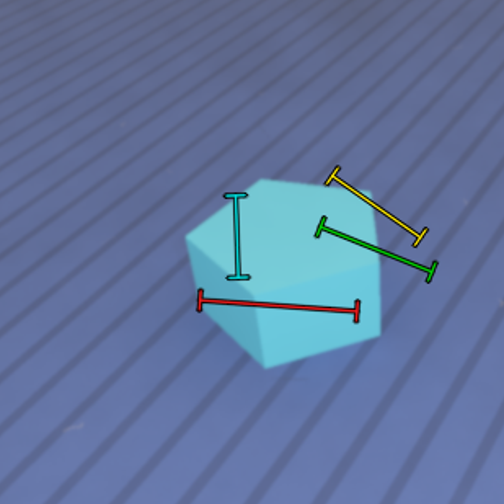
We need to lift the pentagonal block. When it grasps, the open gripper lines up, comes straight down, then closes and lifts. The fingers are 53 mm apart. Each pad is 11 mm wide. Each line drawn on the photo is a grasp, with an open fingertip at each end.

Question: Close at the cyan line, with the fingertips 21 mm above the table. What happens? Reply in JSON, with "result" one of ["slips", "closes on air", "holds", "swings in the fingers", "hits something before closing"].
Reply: {"result": "hits something before closing"}
